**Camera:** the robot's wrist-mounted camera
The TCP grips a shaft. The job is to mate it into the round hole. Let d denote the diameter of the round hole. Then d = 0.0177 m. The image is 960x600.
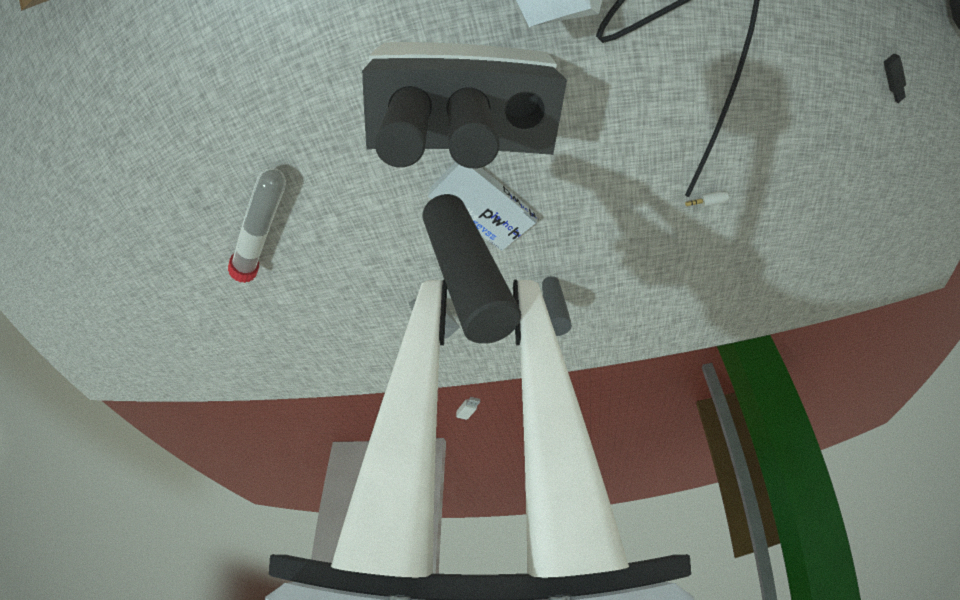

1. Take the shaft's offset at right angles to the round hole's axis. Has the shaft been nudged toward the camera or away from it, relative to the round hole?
Away from it
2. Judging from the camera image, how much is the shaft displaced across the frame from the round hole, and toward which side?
41 mm toward the left
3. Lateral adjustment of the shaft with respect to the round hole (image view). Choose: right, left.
Right
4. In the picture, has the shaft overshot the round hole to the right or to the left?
It has overshot to the left.
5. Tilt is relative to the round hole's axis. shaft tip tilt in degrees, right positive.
-13
